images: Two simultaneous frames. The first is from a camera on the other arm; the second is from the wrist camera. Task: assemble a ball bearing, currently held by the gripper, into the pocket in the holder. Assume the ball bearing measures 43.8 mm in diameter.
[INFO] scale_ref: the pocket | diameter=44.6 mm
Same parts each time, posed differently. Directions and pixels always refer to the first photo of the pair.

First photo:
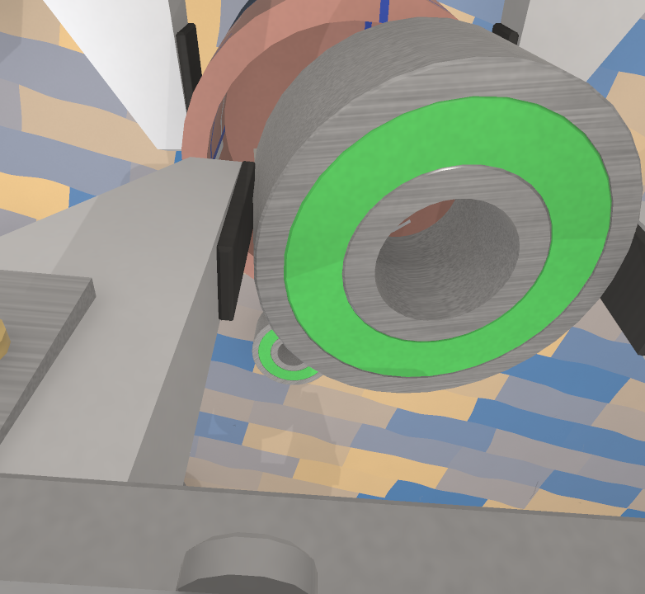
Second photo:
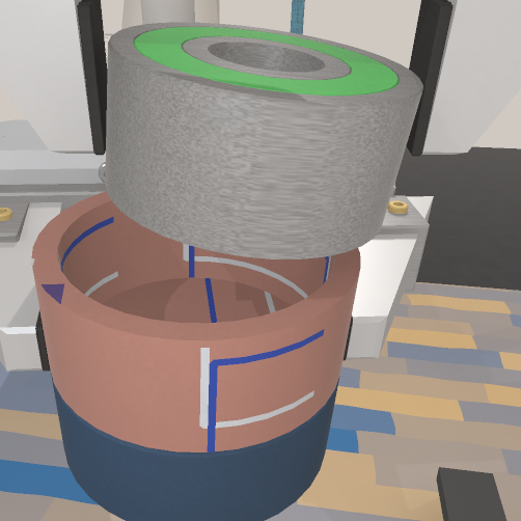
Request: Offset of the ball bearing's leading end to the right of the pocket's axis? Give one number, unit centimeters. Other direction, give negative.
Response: 0.8
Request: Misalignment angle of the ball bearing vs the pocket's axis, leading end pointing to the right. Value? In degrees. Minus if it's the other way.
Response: -6
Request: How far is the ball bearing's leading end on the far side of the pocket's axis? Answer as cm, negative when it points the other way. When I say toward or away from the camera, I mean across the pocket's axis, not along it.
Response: 0.0
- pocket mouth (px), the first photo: [347, 177]

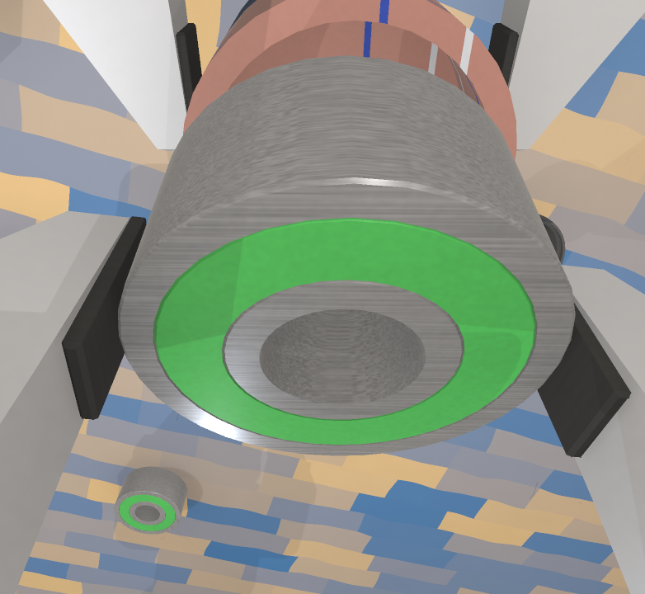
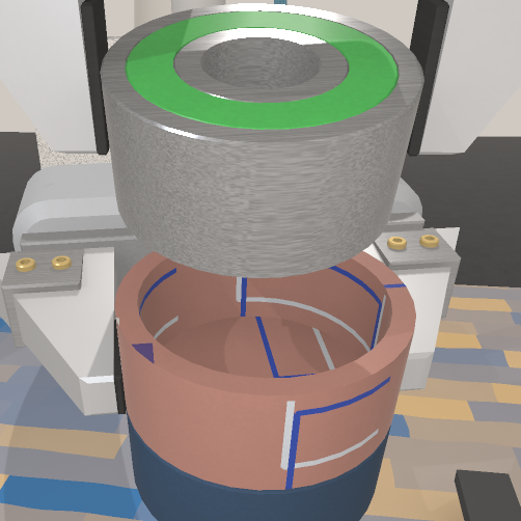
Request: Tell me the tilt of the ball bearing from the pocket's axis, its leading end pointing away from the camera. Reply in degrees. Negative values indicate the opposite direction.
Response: -9
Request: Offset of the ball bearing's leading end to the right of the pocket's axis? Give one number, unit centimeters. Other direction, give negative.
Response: -0.2
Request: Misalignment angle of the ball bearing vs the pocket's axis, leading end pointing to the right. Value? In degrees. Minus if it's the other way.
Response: 2
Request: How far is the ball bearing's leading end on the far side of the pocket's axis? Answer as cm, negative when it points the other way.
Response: -0.2
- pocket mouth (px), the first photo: [347, 177]

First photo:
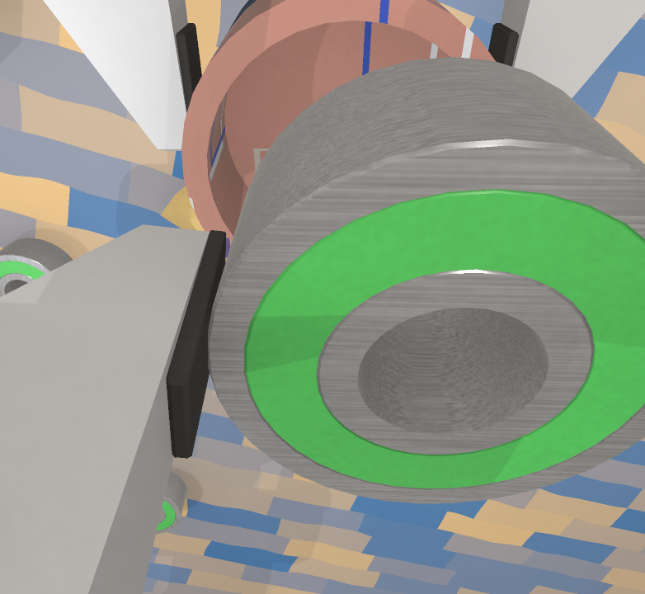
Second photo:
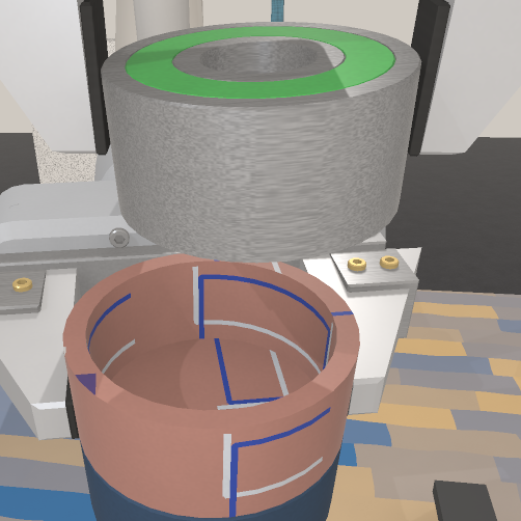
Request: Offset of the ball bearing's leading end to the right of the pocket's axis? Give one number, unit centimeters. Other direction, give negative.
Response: 0.8
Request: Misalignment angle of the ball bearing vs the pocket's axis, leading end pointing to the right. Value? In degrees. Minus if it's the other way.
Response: 2
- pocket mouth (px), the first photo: [347, 177]

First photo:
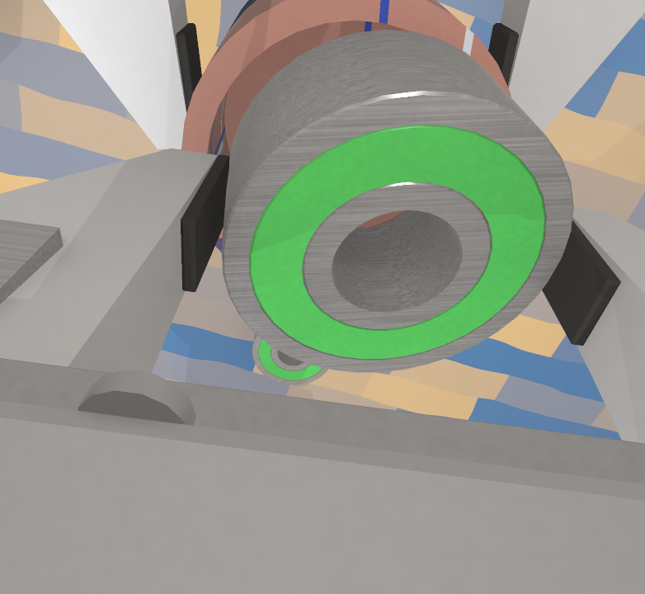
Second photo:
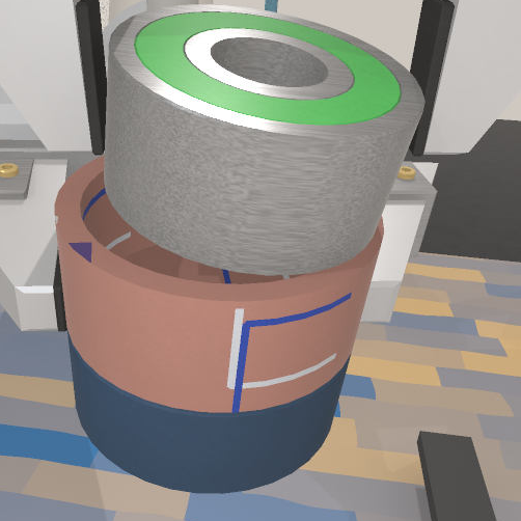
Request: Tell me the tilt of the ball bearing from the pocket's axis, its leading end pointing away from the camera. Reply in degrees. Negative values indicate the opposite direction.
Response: -5
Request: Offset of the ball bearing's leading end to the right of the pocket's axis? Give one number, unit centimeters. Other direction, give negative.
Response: 0.3
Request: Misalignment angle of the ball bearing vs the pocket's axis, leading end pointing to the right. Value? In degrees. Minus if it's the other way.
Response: -4
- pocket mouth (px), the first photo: [347, 177]

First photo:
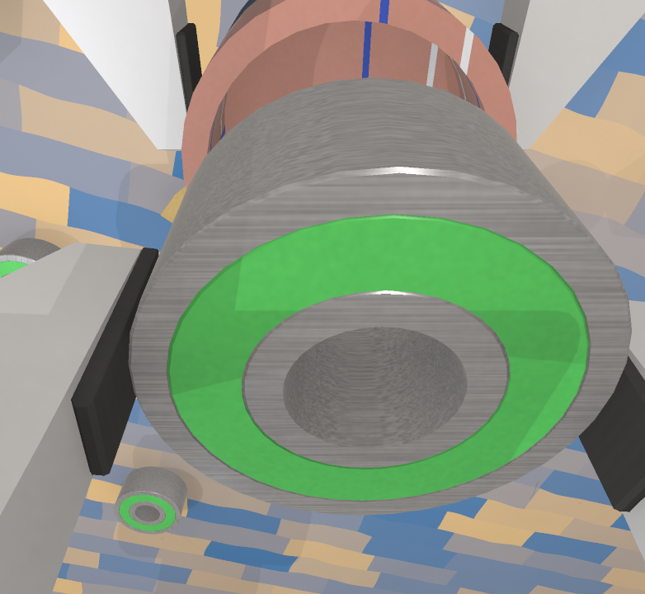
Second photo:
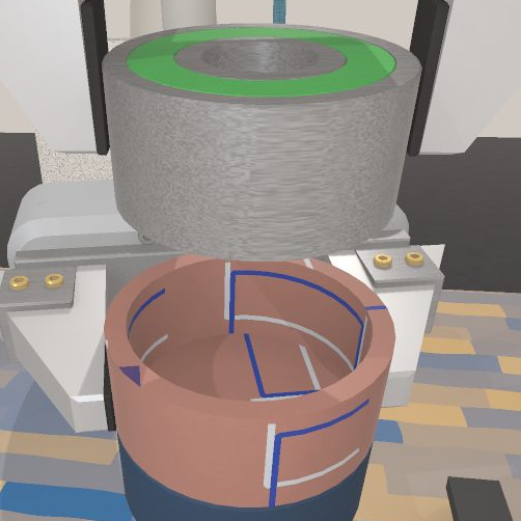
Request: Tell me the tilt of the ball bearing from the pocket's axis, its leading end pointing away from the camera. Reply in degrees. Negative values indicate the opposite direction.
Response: 0
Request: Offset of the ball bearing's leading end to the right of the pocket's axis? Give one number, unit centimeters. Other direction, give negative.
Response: 0.0
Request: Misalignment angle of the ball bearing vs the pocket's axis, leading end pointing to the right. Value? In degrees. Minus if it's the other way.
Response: 0
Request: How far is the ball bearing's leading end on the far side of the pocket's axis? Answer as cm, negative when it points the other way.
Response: 0.0
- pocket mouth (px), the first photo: [347, 177]
